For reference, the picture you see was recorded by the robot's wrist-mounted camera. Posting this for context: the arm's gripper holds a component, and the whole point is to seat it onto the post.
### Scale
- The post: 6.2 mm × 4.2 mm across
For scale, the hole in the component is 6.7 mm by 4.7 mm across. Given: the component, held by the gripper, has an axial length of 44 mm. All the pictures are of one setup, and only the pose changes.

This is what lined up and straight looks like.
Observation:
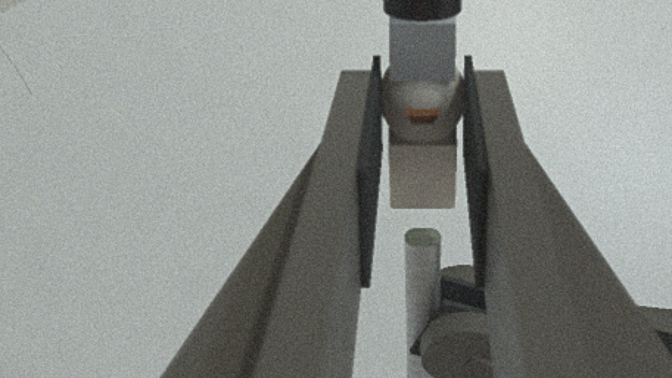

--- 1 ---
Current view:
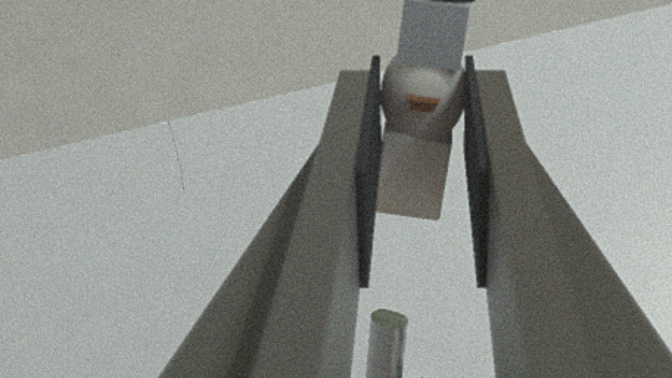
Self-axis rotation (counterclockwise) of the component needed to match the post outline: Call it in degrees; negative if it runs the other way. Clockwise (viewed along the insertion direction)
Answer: -17
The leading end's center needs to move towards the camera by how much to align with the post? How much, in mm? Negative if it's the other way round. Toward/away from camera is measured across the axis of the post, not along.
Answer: +3
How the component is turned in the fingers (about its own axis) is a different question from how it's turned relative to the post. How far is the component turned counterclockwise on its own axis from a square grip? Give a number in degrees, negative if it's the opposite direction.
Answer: -3
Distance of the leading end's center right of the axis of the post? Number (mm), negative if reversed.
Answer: +1

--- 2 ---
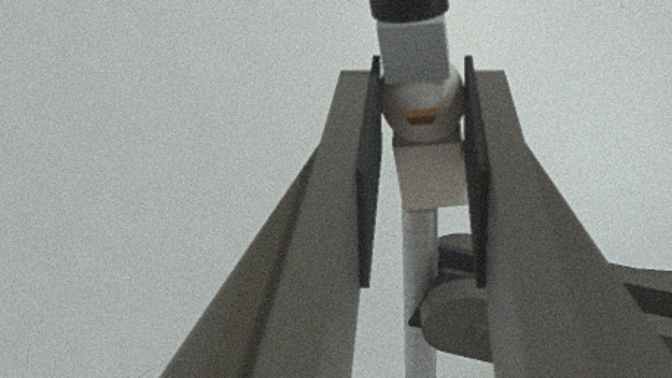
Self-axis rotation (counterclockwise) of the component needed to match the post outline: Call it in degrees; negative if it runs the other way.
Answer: +4
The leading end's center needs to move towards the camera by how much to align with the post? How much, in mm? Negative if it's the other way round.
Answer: -2
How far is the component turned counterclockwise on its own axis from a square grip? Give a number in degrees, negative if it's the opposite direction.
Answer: 0
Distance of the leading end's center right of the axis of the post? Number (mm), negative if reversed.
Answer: +2

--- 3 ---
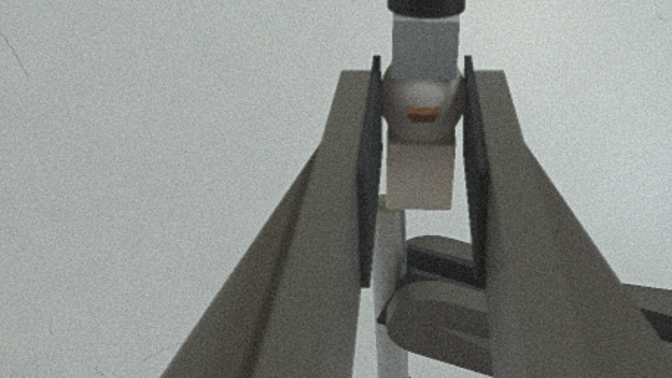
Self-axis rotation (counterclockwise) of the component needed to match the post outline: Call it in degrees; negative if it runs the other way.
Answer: -1
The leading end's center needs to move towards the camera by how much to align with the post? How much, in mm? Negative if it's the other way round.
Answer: -4
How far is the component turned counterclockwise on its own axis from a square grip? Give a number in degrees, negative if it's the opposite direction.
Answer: 0
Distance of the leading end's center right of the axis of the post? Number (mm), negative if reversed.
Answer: +5

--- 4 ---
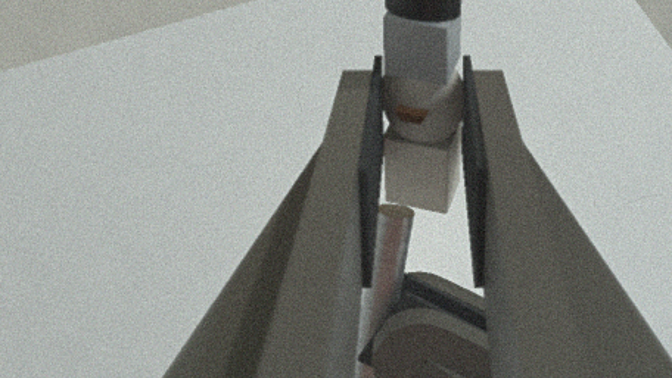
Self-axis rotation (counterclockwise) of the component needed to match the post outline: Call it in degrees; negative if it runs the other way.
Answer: +17
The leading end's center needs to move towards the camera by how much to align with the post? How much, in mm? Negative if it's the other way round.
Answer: 0
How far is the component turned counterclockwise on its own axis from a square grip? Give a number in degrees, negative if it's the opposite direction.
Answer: -17
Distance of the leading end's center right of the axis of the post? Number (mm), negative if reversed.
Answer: +4

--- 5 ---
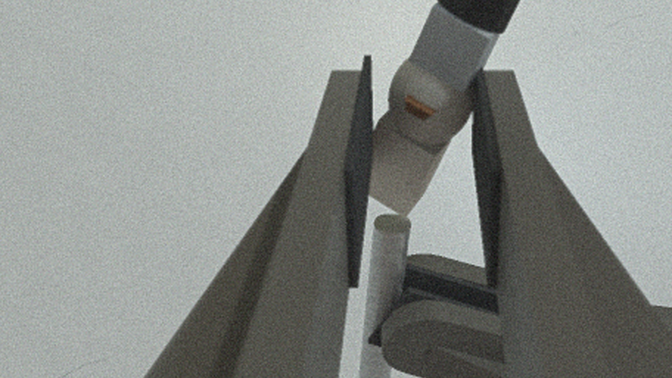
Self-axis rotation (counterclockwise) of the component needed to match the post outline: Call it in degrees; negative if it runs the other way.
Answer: +30
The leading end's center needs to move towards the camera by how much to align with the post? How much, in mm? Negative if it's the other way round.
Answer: -1
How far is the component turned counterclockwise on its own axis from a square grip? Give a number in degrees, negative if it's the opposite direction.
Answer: -25
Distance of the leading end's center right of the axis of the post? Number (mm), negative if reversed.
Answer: -1

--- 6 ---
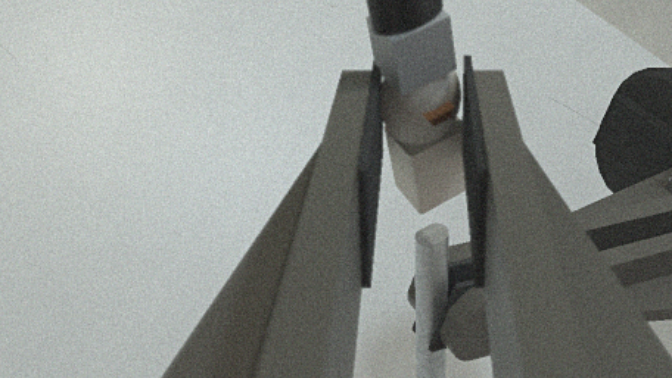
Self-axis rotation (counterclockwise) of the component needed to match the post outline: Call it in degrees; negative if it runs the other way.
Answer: +4
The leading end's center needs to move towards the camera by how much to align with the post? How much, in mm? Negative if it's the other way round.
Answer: -1
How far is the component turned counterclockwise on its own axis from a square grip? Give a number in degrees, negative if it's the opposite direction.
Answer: +32
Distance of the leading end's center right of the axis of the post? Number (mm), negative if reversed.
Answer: 0

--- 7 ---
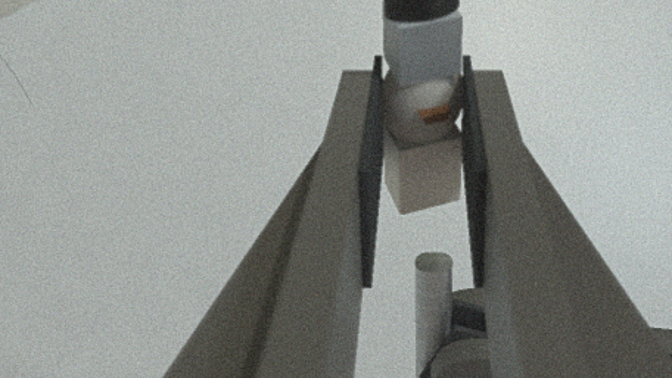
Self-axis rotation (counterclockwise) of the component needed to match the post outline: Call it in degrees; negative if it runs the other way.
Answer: -20
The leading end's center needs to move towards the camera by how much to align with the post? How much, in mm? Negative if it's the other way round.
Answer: +6
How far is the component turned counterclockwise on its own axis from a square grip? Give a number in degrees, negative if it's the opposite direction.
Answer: +20
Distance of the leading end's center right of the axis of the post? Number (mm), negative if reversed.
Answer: -2
